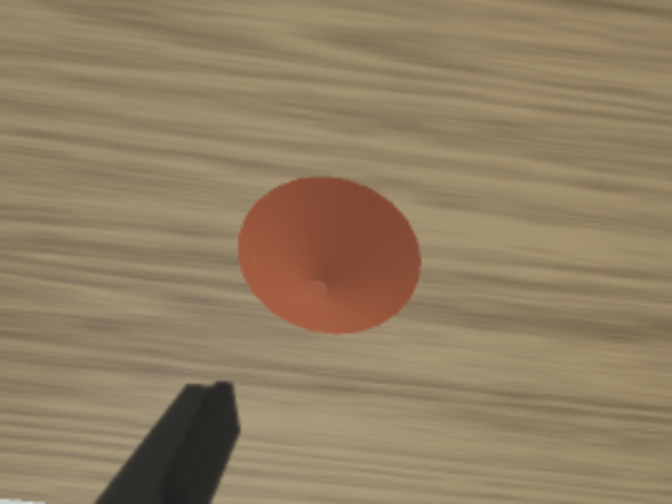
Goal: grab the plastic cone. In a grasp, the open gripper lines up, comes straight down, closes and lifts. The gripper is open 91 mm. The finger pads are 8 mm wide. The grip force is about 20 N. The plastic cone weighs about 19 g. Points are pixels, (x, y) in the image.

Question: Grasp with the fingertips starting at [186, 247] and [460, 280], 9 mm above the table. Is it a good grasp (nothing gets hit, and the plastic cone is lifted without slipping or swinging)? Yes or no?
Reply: No
